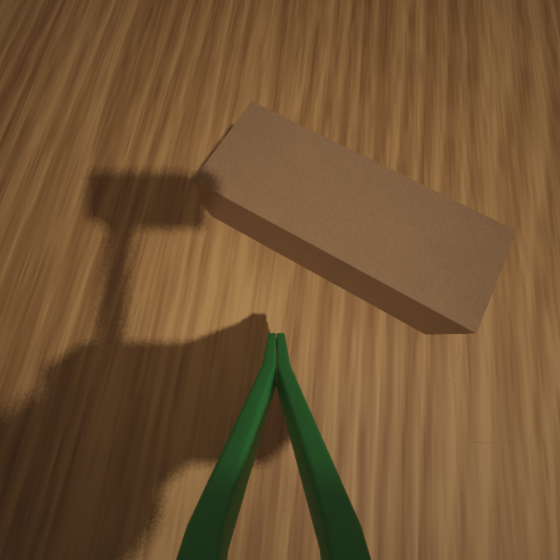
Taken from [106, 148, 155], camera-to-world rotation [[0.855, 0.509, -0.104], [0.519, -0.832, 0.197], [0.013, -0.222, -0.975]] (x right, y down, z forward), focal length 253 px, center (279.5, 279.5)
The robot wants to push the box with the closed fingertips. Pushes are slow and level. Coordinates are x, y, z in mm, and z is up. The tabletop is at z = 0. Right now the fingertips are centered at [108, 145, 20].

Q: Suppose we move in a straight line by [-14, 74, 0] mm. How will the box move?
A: It slides, and turns clockwise by about 20° (seen from above).

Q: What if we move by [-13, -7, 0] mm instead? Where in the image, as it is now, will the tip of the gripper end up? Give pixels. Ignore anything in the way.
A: [248, 343]

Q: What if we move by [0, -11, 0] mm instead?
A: [265, 364]

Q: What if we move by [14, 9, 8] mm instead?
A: [311, 345]
